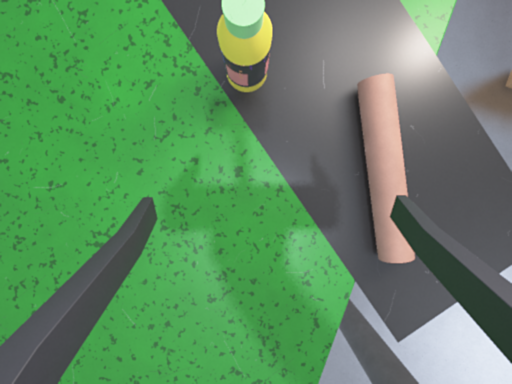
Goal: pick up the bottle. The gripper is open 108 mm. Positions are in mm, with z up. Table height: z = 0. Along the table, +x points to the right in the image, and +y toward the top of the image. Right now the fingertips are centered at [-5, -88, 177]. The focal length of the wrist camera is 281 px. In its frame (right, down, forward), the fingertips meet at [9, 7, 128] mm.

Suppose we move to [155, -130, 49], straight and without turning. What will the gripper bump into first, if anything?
Nothing

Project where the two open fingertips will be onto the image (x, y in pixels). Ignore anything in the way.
[378, 240] and [495, 238]
